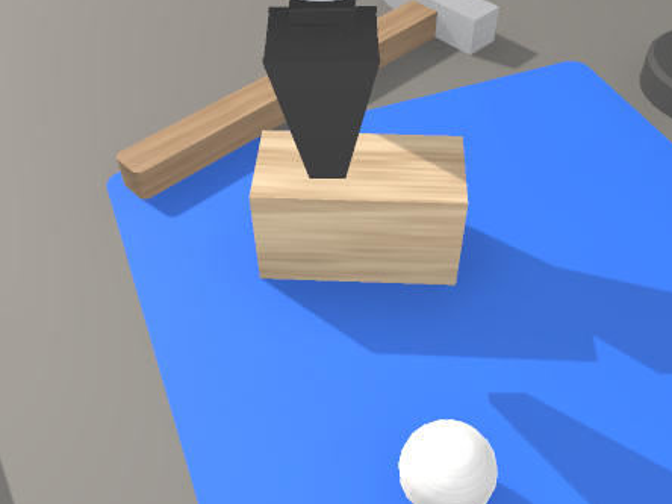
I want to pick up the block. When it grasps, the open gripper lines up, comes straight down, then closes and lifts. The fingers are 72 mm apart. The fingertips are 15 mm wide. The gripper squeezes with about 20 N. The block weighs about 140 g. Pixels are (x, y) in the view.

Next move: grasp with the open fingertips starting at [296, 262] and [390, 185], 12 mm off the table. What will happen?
A finger hits the block on the way in.
